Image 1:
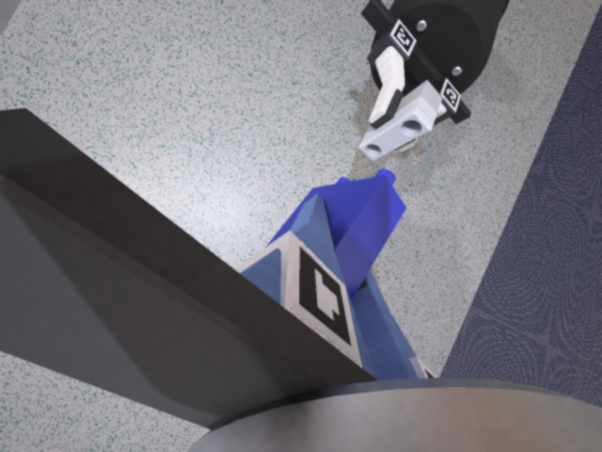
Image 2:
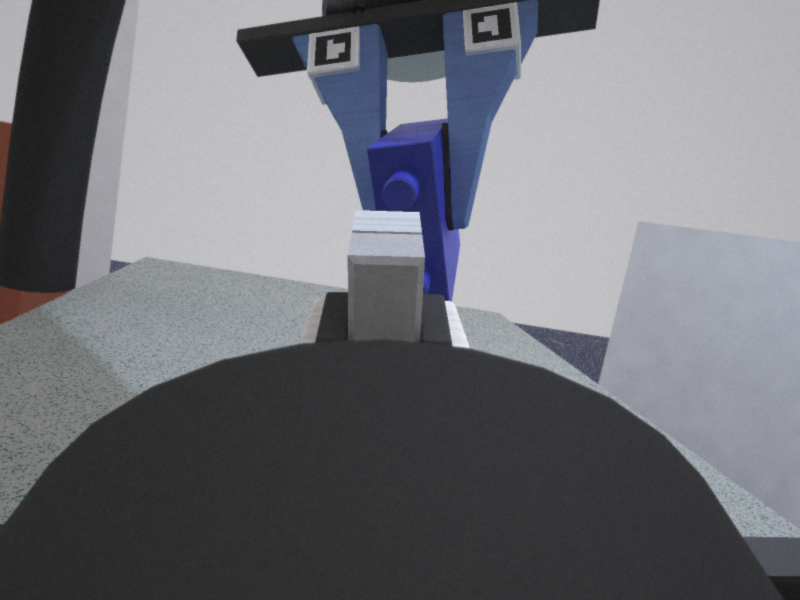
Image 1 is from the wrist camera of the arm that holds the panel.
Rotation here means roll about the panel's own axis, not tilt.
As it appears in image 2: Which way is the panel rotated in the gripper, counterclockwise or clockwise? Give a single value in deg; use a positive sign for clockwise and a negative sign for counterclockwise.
0

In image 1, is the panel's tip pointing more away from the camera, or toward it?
Away
